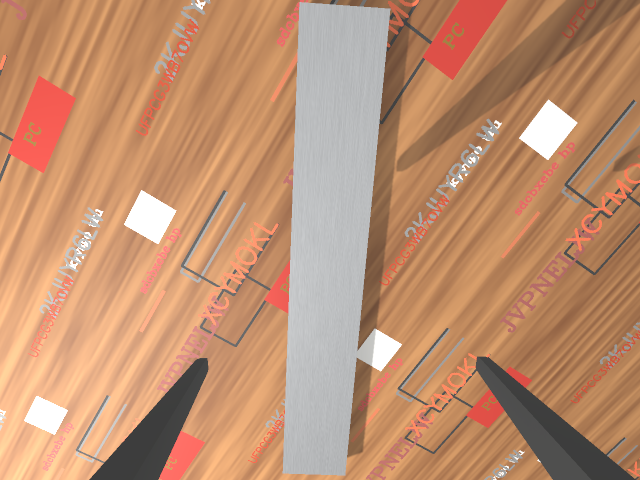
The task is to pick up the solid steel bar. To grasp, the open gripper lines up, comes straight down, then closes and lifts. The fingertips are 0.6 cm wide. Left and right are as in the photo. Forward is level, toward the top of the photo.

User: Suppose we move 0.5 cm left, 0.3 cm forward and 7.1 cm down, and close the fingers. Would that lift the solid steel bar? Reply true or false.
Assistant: true

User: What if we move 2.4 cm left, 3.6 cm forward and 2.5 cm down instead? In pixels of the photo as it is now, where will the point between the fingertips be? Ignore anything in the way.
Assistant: [282, 250]

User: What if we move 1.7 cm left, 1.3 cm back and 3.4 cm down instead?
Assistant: [299, 342]
